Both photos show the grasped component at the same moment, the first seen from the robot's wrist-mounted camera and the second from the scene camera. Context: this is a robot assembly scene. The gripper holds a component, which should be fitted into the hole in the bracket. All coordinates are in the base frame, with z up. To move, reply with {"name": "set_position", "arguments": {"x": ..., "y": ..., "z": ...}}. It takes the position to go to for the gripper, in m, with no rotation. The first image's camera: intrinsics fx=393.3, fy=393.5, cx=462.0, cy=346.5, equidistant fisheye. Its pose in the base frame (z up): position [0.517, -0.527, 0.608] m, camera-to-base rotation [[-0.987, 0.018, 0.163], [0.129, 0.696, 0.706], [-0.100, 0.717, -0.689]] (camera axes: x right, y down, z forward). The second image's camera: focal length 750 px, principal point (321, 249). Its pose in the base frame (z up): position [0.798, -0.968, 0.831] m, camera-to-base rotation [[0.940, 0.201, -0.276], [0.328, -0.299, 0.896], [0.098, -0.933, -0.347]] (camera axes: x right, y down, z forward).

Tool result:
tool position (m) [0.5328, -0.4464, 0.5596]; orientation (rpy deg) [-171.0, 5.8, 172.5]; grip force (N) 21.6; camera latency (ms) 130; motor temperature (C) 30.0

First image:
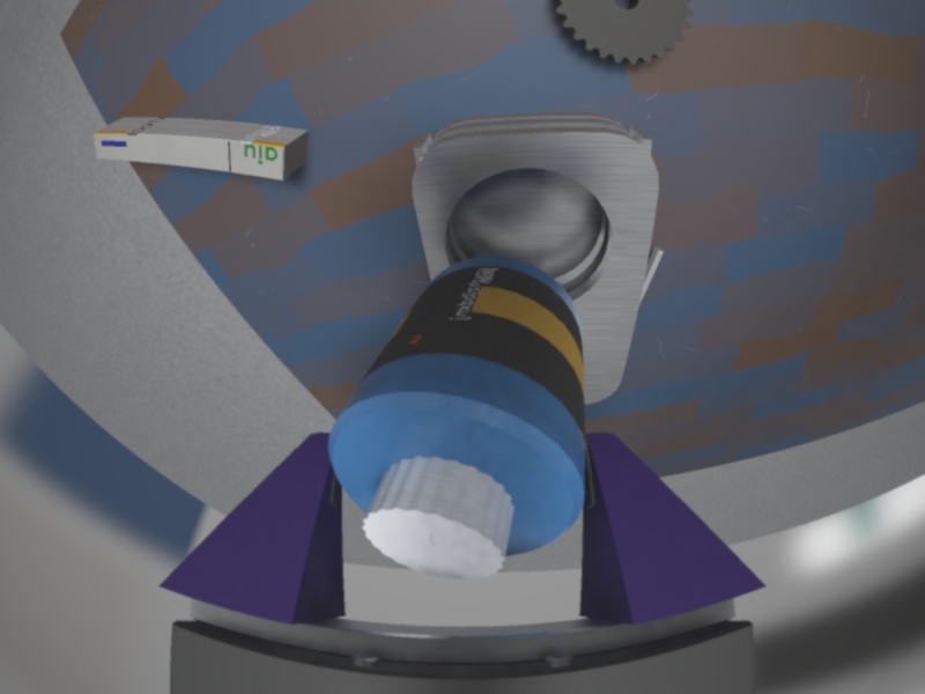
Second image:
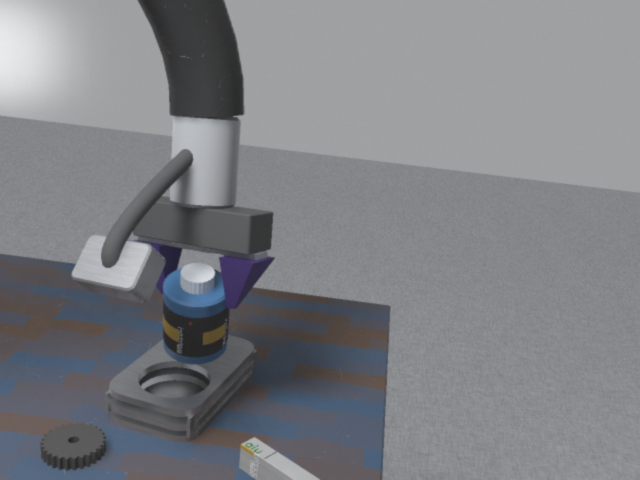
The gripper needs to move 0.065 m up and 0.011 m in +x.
{"name": "set_position", "arguments": {"x": 0.5438, "y": -0.4464, "z": 0.6246}}
